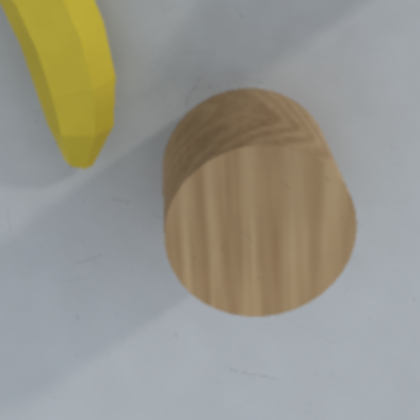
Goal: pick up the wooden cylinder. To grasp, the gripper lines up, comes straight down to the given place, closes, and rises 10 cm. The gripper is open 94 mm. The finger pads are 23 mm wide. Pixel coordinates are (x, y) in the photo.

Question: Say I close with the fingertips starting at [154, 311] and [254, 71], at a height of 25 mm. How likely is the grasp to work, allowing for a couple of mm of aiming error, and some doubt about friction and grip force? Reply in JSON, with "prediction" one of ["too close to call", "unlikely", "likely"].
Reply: {"prediction": "likely"}
